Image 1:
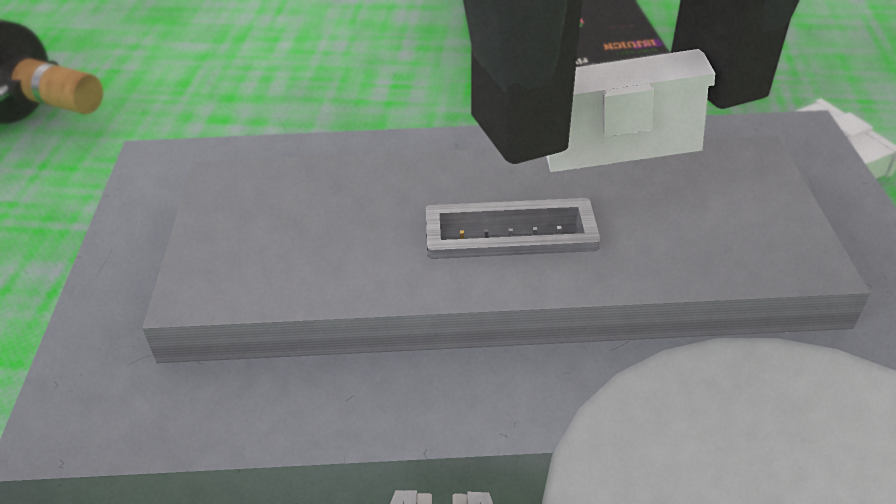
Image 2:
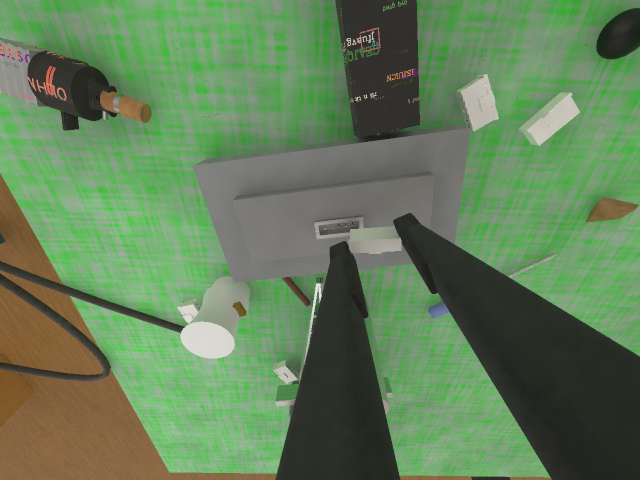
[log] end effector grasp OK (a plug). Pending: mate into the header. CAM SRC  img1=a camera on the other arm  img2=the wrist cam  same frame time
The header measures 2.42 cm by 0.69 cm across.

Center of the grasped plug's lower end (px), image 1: [621, 150]
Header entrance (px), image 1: [510, 223]
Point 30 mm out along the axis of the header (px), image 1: [517, 67]
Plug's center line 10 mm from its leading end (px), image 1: [622, 97]
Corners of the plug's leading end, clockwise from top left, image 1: [544, 148], [690, 127], [702, 151], [550, 173]
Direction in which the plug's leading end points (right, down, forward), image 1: [0.14, 0.72, 0.68]
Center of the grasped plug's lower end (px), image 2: [372, 232]
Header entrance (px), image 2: [339, 228]
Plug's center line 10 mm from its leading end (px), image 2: [374, 241]
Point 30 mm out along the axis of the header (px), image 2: [343, 254]
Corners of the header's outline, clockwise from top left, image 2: [318, 225], [359, 220], [359, 231], [319, 235]
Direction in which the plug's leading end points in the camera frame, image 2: [0.12, -0.49, 0.87]
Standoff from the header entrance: 13.4 mm
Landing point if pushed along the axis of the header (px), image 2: [368, 222]
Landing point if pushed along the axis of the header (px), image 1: [611, 213]
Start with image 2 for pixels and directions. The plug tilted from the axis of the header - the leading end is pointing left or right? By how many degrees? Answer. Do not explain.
Right, 7 deg
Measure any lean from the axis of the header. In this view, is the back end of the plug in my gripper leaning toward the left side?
Yes
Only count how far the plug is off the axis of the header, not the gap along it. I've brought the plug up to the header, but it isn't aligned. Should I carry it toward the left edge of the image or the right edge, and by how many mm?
The left edge, 17.5 mm
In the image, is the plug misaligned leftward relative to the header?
No
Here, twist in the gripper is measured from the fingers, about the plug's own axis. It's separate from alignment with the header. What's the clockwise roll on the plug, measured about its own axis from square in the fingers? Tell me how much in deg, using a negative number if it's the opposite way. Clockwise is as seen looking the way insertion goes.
19
